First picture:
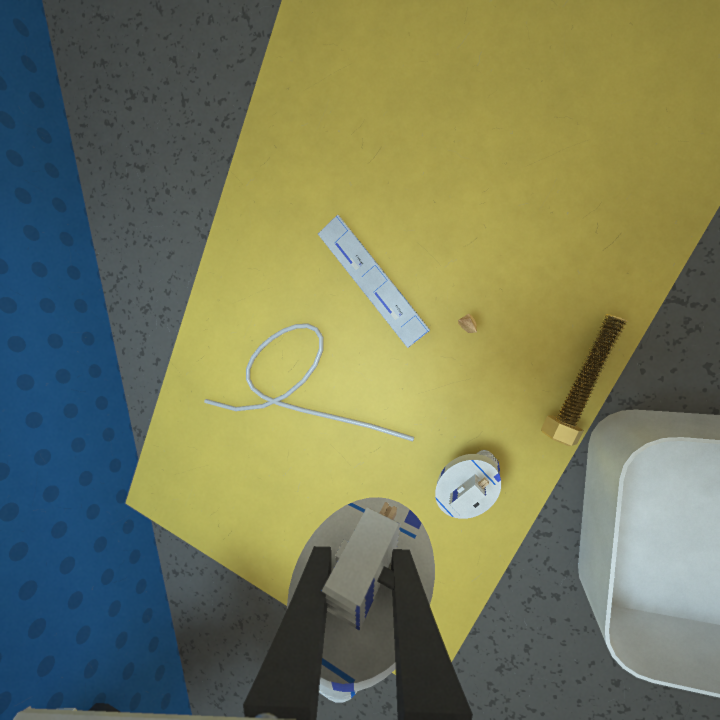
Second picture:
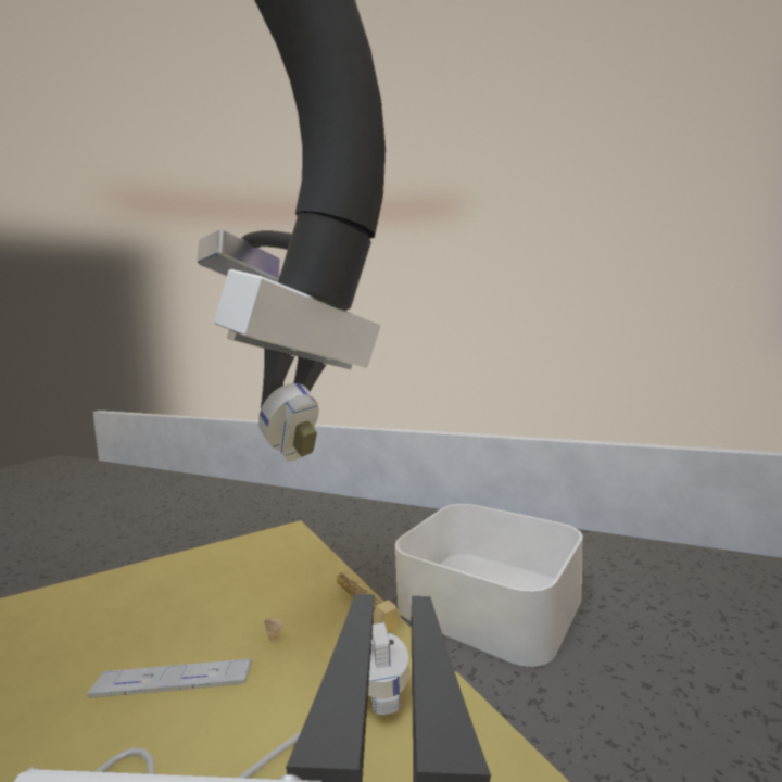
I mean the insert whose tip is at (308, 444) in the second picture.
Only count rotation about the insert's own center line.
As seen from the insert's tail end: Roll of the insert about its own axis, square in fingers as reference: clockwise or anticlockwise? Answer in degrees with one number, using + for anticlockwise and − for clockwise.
-26.1
